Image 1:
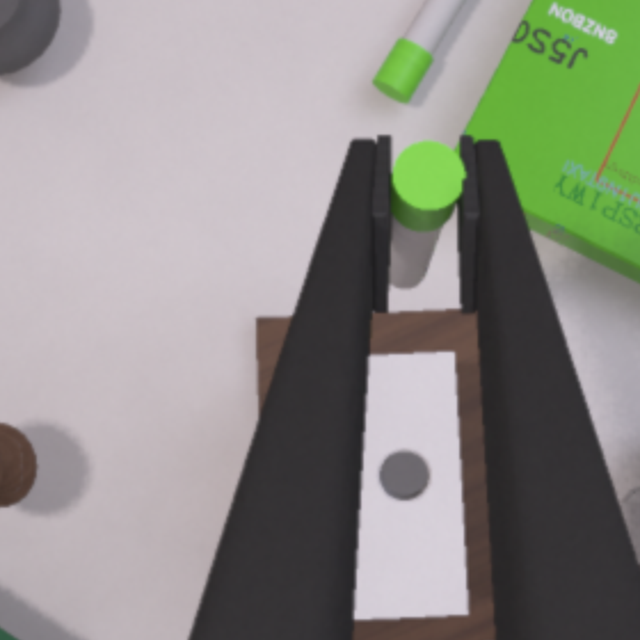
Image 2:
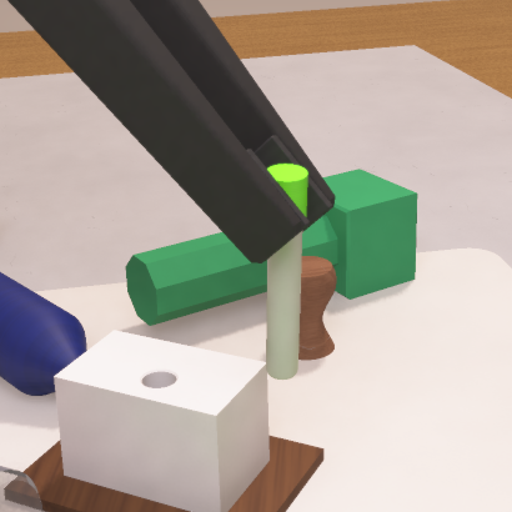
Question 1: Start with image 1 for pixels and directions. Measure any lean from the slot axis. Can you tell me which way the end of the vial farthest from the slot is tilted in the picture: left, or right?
Right
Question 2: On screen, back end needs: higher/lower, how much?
Lower, 4.6°
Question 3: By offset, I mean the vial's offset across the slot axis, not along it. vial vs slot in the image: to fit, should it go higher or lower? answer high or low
low
